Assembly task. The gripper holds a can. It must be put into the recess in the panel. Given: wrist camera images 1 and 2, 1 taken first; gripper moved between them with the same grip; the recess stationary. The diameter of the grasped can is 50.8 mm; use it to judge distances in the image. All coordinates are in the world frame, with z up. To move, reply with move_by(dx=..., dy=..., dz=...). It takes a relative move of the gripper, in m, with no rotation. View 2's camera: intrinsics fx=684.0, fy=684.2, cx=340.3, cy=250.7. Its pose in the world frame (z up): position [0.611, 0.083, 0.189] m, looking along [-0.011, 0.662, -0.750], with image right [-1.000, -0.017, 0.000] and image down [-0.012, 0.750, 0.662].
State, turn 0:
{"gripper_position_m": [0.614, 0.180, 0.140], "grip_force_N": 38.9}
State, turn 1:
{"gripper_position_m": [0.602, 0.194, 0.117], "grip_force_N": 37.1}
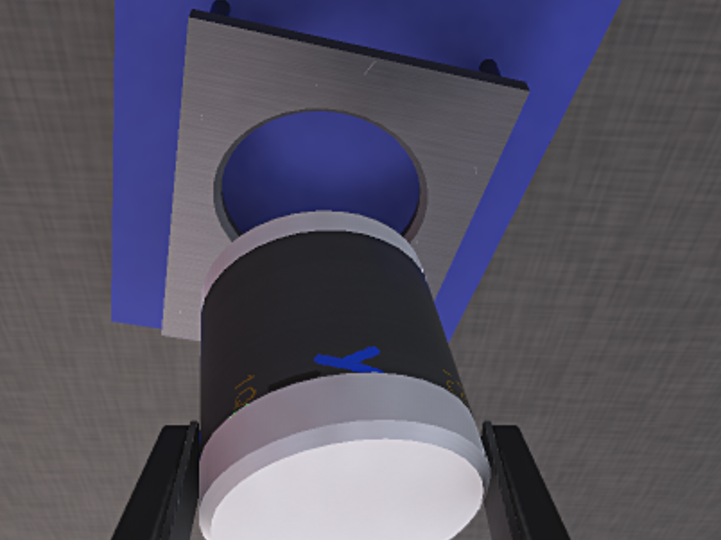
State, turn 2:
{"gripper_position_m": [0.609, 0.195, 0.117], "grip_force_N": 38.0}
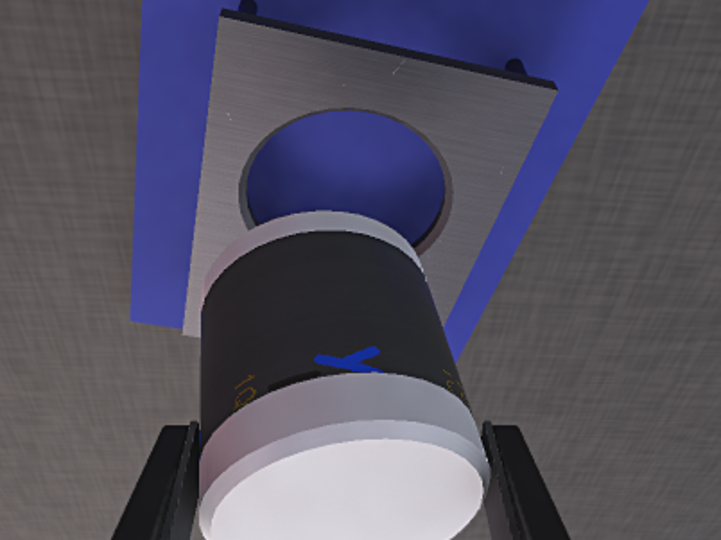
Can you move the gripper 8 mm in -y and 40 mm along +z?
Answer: move_by(dx=0.000, dy=-0.008, dz=0.040)

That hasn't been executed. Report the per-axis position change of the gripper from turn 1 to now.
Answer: [0.007, 0.001, 0.000]
